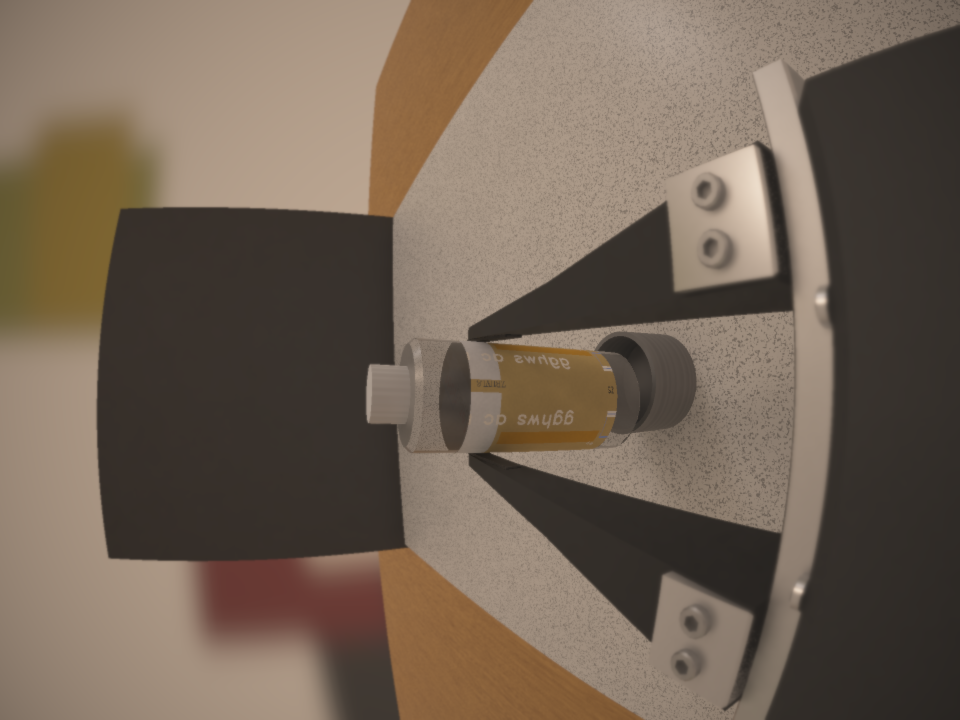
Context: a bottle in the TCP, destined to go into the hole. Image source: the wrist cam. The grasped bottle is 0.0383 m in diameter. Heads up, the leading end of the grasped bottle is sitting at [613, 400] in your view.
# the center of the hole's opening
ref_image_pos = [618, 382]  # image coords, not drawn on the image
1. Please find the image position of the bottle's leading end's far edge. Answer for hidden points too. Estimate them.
[589, 400]

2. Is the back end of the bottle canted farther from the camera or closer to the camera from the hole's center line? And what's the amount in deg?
farther, 5°

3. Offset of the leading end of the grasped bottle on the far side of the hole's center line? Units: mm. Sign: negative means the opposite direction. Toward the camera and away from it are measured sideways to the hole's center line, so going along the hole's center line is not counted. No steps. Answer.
-5

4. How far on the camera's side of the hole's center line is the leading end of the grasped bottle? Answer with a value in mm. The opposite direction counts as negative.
5

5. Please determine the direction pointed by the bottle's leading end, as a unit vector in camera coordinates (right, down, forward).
[0.94, 0.05, 0.34]

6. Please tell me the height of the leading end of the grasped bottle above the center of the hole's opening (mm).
8 mm

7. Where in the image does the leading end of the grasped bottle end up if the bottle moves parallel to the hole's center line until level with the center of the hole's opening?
[626, 399]

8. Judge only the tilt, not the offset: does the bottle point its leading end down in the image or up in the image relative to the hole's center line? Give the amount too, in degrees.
down, 3°

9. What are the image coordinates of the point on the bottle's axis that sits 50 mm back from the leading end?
[497, 397]
